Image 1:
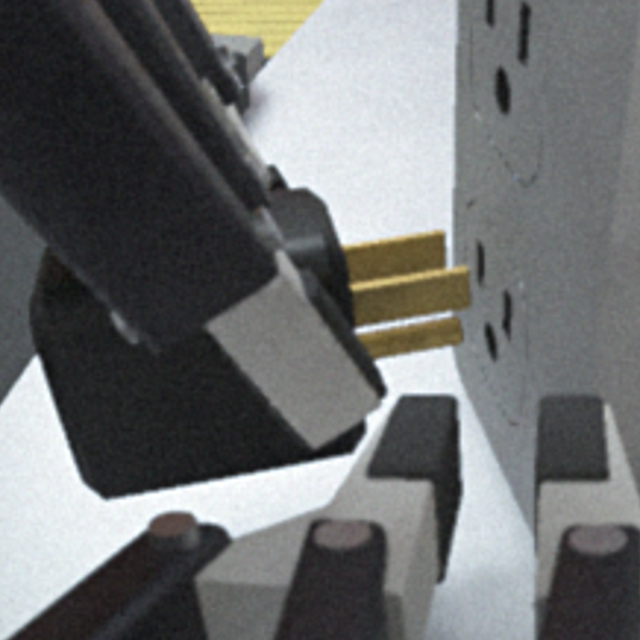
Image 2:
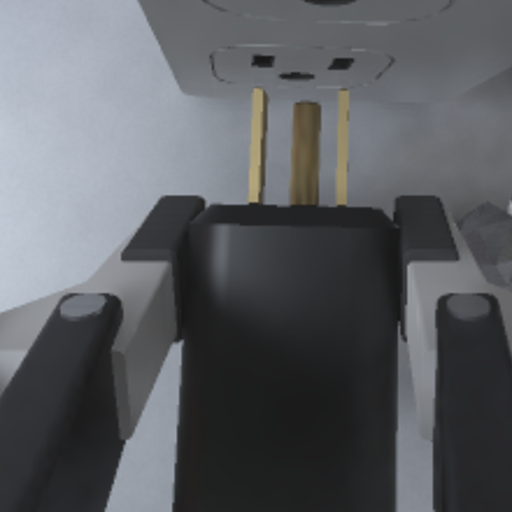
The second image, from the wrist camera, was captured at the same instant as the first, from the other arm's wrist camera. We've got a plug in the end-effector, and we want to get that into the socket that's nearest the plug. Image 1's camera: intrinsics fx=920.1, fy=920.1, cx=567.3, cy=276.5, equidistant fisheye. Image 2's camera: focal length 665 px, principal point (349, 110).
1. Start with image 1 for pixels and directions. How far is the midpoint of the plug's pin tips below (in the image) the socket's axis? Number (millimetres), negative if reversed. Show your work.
Tip at (458, 296), socket at (492, 314)
Gap along the axis ≈ 5.7 mm
Pushed straight in, it lands at (494, 290)
Its miss has a component of 23.4 px up in the image
Scale that way ≈ 6.47 px/mm
Offset = 23.4 / 6.47 = 3.6 mm
Answer: -3.6
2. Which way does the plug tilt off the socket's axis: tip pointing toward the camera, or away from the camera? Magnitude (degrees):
Toward, 1 degree
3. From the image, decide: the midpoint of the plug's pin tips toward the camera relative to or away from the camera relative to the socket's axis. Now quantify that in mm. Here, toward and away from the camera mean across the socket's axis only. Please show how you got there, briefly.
Image 1: tip at (458, 296), socket at (492, 314)
Image 2: tip at (304, 97), socket at (299, 69)
Let g be the gap along the axis, d the offset away from image 1's camera, and s the offset downward in image 1
s ≈ -3.6 mm
In image 1 it looks 4.5 mm out along the axis: 0.96 g + 0.27 d = 4.5
In image 2 it looks 0.9 mm across the axis (right is positive): -0.8 d + 0.6 s = 0.9
Solving: g = 5.8 mm, d = -3.8 mm
Answer: Toward, 3.8 mm
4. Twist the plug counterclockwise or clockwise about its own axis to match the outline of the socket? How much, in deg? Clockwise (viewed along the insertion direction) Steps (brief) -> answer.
Across its tip, its midline runs from (456, 248) to (460, 342)
Matched to the socket, that would run from (459, 253) to (458, 337)
So it's rolled about 9° counterclockwise
Answer: Clockwise, 9 degrees
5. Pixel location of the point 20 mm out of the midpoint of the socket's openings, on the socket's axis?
(367, 338)
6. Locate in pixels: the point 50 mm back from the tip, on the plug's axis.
(129, 354)
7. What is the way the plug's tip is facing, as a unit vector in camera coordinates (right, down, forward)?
[0.93, -0.16, 0.33]
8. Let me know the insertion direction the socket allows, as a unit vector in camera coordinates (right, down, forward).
[0.92, -0.18, 0.35]
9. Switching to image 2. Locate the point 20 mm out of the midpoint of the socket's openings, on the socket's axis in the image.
(298, 188)
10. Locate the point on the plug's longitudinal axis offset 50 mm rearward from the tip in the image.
(293, 427)
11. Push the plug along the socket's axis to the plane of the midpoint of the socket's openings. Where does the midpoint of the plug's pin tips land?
(305, 62)
